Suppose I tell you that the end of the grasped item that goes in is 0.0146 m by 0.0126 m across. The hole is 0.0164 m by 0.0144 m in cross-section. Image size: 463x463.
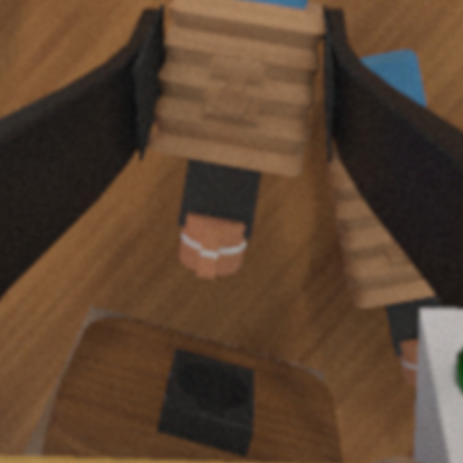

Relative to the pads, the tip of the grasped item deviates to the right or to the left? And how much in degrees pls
10° left

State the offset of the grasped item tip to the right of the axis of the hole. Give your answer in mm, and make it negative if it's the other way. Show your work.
Tip at (209, 261), hole at (212, 385)
Gap along the axis ≈ 20.7 mm
Pushed straight in, it lands at (182, 362)
Its miss has a component of 35.3 px to the left
Scale that way ≈ 5.12 px/mm
Offset = 35.3 / 5.12 = 6.9 mm
Final answer: -6.9

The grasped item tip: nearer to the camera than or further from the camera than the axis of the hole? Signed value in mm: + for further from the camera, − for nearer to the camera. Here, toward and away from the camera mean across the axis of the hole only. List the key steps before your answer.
Tip at (209, 261), hole at (212, 385)
Gap along the axis ≈ 20.7 mm
Pushed straight in, it lands at (182, 362)
Its miss has a component of 12.6 px further from the camera
Scale that way ≈ 2.67 px/mm
Offset = 12.6 / 2.67 = 4.7 mm
Final answer: 4.7

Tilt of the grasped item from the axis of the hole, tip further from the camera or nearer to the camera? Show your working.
If it were straight, the grasped item would be seen about 69° from end-on
It's seen about 67° from end-on
Its rear end leans 69 - 67 = 2° nearer to the camera, so its tip points further from the camera
Final answer: Further

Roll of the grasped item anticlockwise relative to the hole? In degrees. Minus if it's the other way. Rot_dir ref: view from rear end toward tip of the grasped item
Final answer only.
-2

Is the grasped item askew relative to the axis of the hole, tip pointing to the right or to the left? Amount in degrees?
6° right

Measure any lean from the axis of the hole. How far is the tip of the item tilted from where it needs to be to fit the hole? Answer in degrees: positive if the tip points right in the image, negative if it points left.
+6°

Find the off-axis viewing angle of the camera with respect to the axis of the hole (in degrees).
62
